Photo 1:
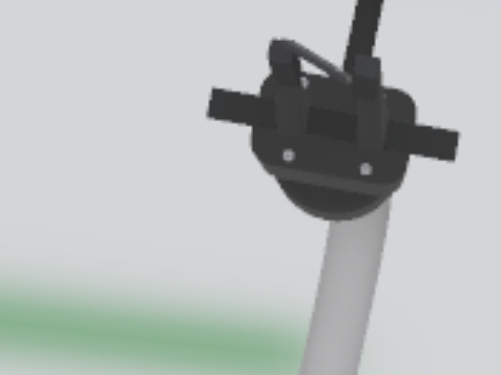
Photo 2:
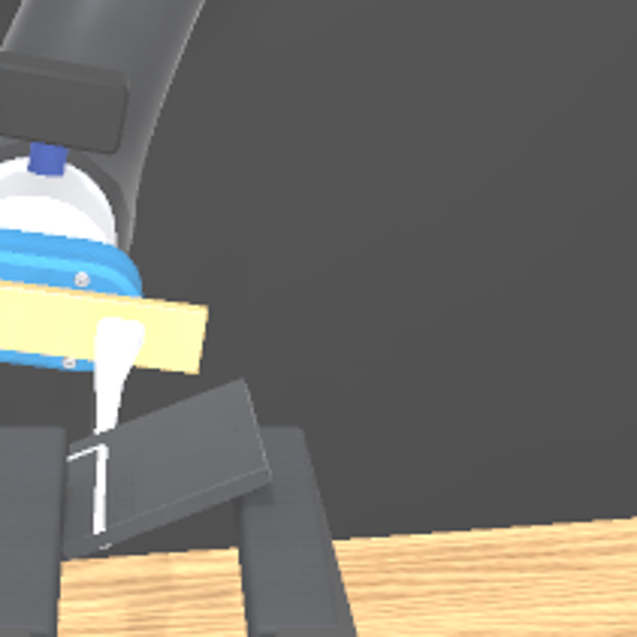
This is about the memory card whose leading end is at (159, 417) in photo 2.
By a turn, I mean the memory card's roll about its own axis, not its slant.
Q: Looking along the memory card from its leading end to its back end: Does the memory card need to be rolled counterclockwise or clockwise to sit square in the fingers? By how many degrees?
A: Counterclockwise, 21.2°
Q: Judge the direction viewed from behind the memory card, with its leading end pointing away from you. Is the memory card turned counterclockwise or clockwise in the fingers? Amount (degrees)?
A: Counterclockwise, 21.2°
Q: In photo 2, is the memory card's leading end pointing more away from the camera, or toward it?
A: Away
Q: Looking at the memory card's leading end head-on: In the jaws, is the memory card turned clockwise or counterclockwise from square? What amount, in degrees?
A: Clockwise, 21.2°
